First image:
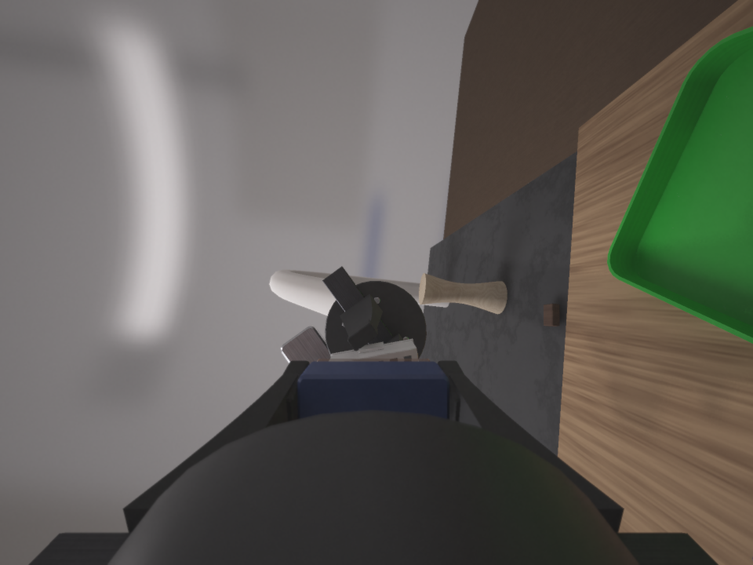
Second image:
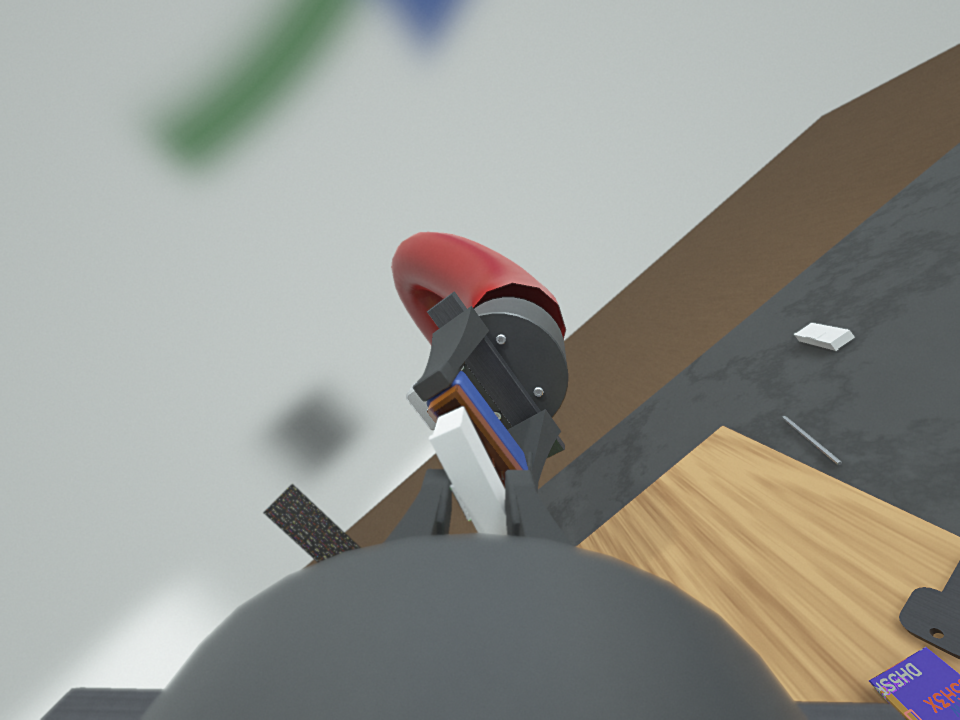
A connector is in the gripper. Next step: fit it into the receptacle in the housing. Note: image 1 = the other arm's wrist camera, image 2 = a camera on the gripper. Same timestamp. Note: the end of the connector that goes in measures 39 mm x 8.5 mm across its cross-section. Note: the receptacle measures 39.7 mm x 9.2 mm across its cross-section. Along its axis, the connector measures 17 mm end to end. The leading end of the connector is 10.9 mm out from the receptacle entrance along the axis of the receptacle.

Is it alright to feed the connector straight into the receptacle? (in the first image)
Not yet. Roll the connector 10° counterclockwise, as seen from its tail end. Then guide it straight in.
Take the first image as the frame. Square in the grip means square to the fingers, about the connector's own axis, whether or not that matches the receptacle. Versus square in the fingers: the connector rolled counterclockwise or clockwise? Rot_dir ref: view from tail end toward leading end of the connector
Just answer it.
counterclockwise
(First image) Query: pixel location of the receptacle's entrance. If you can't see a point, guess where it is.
[373, 375]
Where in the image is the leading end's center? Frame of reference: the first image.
[373, 366]
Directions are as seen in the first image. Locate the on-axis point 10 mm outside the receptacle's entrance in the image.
[373, 367]
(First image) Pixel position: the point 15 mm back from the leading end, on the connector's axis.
[373, 356]
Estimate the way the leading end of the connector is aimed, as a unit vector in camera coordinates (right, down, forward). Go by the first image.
[0.00, 0.00, -1.00]
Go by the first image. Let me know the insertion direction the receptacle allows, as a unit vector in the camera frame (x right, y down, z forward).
[0.00, 0.00, -1.00]
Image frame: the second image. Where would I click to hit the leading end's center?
[477, 464]
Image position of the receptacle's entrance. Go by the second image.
[478, 449]
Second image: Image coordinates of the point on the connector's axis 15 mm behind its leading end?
[477, 491]
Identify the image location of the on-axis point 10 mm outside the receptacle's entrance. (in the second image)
[478, 463]
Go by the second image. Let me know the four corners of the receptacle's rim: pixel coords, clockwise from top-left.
[433, 412], [455, 397], [521, 484], [500, 498]
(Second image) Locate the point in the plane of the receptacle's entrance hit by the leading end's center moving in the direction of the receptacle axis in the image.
[478, 449]
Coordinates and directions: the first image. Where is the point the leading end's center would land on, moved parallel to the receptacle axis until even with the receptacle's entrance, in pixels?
[373, 374]
